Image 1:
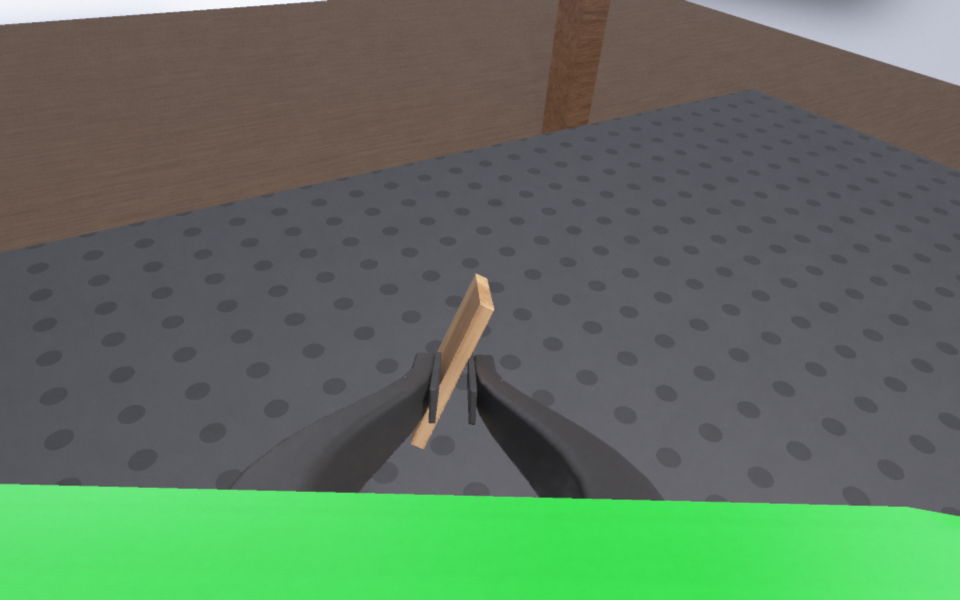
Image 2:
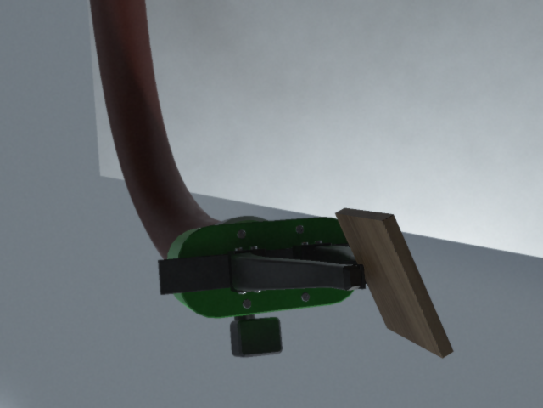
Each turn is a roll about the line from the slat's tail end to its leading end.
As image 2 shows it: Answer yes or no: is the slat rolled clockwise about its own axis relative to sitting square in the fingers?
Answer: no

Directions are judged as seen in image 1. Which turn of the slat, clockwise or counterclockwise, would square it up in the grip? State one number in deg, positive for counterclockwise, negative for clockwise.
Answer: +23
